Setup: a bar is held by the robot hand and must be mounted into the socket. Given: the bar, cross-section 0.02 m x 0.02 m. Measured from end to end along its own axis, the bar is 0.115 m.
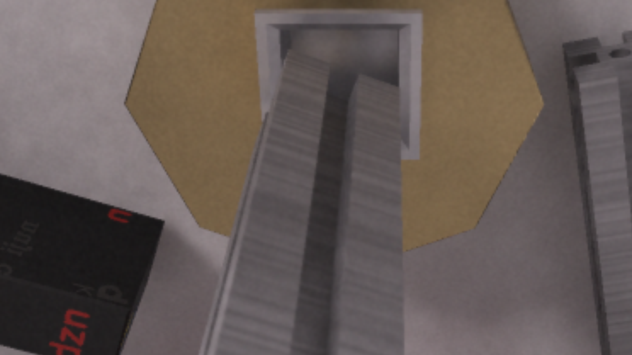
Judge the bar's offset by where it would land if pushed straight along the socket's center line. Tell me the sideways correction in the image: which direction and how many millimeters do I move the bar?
Right, 2.0 mm
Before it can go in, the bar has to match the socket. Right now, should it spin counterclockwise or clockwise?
counterclockwise
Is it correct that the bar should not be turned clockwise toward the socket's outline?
Yes
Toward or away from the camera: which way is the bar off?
Away from the camera
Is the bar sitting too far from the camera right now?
Yes
